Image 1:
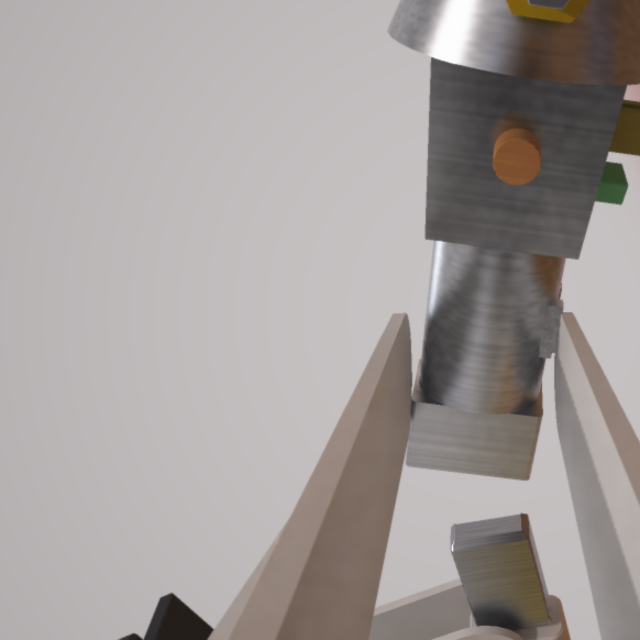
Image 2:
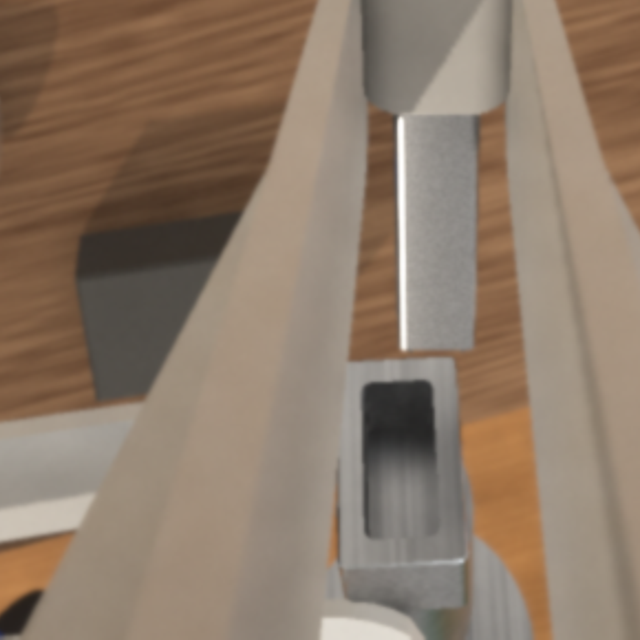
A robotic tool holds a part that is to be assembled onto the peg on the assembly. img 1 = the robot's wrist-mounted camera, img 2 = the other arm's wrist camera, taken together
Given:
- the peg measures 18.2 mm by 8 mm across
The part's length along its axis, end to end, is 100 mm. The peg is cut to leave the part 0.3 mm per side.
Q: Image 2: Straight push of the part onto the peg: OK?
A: No. Tilt the part's back end 19 degrees closer to the camera, pivoting on its leading end. Roll it 3 degrees counterclockwise, as seen from its back end. Move the part 4.3 mm right and 1.8 mm closer to the camera. Then push it straight on.
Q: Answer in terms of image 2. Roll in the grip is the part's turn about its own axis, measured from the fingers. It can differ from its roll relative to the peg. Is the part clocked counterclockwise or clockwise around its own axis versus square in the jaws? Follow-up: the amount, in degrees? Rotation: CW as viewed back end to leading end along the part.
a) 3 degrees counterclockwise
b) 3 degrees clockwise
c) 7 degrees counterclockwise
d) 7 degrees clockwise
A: b
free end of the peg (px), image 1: (488, 527)
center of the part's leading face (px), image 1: (469, 450)
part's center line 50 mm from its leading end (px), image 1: (503, 229)
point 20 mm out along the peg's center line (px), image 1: (468, 462)
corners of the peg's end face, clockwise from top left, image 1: (453, 523), (522, 512), (523, 531), (453, 542)
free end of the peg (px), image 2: (436, 297)
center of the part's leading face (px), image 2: (399, 457)
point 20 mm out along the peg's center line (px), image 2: (436, 427)
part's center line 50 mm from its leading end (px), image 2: (412, 593)
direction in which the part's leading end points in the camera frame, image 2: [-0.02, -0.61, -0.79]
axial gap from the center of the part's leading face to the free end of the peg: 27.0 mm
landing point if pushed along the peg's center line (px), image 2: (396, 285)
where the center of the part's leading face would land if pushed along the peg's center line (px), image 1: (496, 540)
